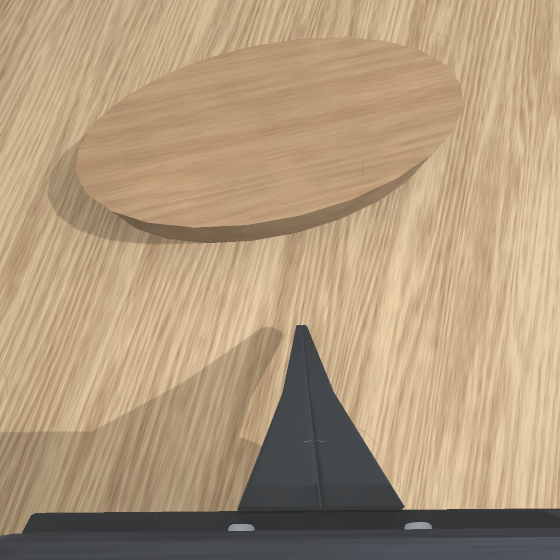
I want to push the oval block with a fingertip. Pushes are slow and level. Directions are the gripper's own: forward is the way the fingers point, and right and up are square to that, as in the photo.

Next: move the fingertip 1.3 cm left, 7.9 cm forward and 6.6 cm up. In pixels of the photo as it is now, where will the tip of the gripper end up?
(270, 114)

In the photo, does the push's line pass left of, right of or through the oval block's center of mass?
Through it

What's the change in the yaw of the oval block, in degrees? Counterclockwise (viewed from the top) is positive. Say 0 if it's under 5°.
0

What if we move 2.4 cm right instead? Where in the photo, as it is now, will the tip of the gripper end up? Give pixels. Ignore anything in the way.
(358, 328)

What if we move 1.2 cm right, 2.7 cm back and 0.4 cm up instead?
(340, 382)

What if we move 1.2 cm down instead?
(299, 345)
